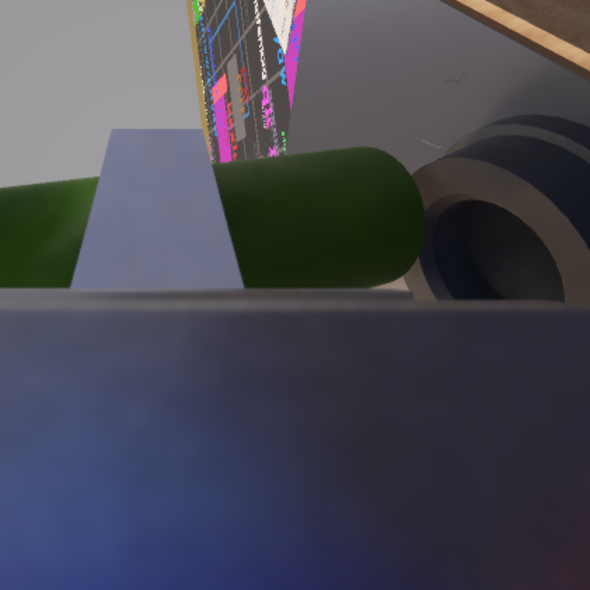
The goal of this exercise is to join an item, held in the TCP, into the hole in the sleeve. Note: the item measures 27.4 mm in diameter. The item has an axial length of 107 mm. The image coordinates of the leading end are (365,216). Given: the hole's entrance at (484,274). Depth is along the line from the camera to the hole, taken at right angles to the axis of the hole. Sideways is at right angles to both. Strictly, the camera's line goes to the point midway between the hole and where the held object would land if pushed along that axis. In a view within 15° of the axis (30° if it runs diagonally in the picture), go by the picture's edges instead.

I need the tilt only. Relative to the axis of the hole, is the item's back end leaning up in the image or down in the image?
up
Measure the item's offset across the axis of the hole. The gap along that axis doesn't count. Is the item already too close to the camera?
No
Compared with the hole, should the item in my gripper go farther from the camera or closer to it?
It should go closer to the camera.
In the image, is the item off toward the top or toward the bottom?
Top
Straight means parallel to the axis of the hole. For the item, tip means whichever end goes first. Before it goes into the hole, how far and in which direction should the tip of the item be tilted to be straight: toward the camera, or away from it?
15° toward the camera
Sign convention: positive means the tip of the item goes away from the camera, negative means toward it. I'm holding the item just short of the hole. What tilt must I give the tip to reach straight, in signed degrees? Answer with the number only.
-15
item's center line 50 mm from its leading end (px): (148,258)
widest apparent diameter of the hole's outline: 162 px
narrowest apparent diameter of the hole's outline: 104 px
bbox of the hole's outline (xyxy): [425, 203, 556, 345]
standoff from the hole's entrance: 8.9 mm
